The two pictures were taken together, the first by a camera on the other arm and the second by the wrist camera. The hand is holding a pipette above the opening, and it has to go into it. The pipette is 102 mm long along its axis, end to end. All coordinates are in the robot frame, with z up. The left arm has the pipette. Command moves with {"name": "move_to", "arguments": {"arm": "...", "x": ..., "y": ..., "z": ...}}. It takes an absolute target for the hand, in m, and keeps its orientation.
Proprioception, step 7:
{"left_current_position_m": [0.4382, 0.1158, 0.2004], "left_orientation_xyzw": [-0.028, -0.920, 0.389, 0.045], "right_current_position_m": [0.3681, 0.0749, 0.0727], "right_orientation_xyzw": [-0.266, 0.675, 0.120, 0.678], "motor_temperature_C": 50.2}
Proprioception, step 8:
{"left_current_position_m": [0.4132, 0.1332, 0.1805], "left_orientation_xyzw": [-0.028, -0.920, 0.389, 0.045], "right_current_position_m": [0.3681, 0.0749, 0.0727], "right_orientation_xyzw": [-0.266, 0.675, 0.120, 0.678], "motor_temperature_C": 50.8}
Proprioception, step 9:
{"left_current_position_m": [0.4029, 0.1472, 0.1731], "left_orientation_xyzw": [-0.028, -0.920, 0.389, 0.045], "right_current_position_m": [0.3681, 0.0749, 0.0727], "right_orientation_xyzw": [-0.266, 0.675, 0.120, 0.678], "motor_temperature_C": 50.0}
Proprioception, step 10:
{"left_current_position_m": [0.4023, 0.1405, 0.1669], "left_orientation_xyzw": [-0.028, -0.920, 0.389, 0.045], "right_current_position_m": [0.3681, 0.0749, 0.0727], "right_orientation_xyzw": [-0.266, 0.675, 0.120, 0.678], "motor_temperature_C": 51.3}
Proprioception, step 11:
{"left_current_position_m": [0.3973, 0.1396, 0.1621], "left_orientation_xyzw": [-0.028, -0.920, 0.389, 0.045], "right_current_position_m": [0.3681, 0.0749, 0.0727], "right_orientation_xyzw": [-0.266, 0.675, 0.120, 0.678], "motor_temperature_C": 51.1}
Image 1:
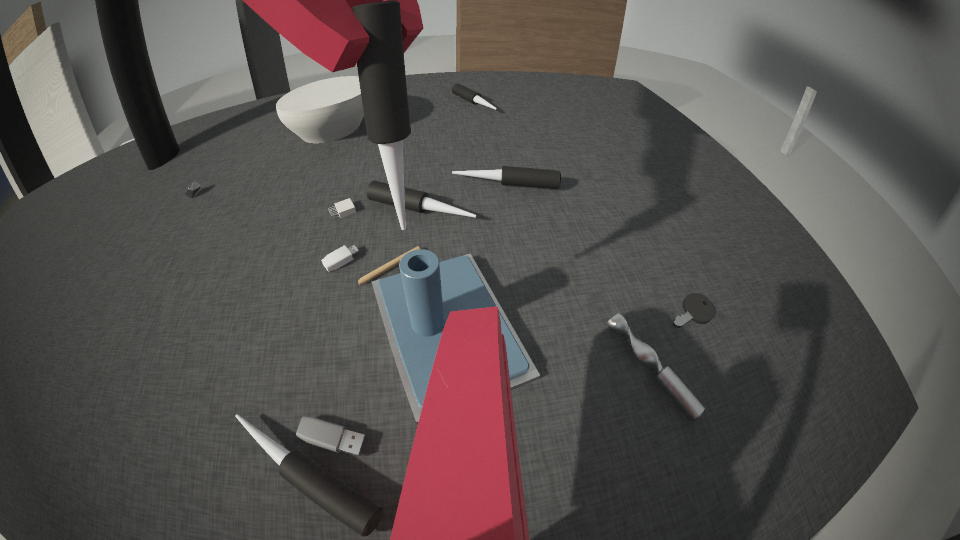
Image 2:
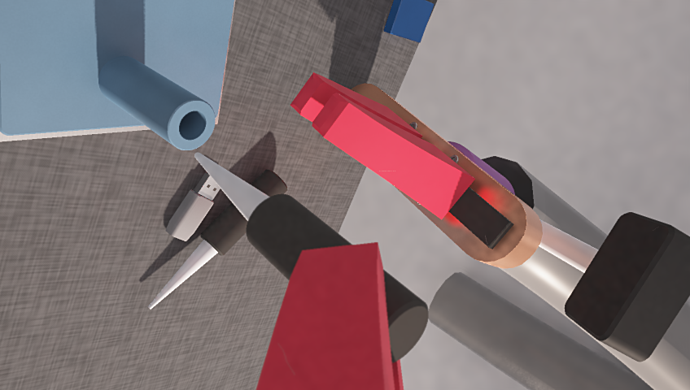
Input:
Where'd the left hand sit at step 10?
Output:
[0.4023, 0.1405, 0.1669]
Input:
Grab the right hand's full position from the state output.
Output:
[0.3681, 0.0749, 0.0727]
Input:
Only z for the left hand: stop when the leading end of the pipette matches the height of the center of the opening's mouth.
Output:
{"name": "move_to", "arguments": {"arm": "left", "x": 0.3973, "y": 0.1396, "z": 0.1454}}
